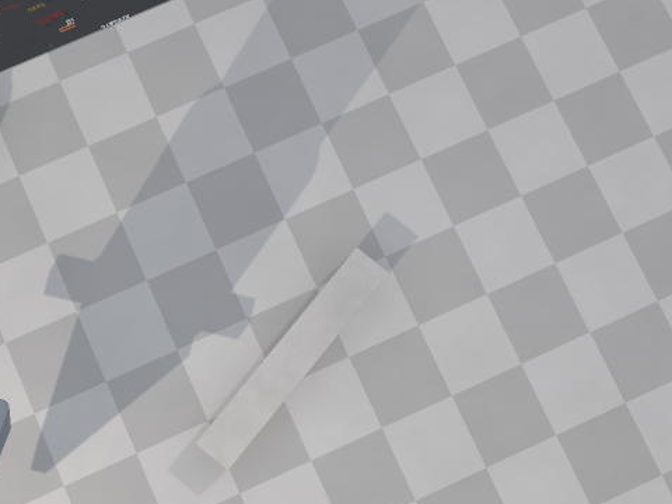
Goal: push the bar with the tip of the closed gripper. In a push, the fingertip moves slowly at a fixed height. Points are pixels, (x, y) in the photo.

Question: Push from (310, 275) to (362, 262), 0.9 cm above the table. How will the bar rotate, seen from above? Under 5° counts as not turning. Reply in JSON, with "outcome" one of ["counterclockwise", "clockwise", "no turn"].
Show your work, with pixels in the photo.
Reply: In the photo, it goes mostly right.
The center of mass is at (293, 357).
The push's line passes above the center of mass.
Pushing right, above the center of mass, turns it clockwise.
Answer: {"outcome": "clockwise"}
